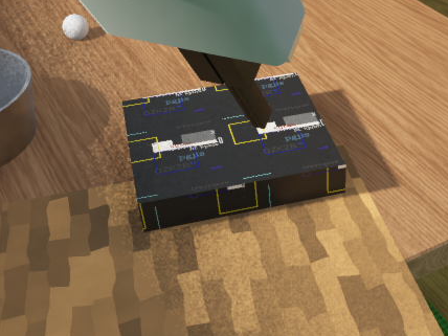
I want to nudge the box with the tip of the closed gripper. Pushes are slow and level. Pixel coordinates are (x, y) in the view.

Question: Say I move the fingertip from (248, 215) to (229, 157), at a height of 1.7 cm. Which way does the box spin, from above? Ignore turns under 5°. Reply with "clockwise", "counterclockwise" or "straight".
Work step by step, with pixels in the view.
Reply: In the view, it goes mostly up.
The center of mass is at (227, 144).
The push's line passes through the center of mass.
Pushing up, through the center of mass, slides it with almost no turn.
Answer: straight
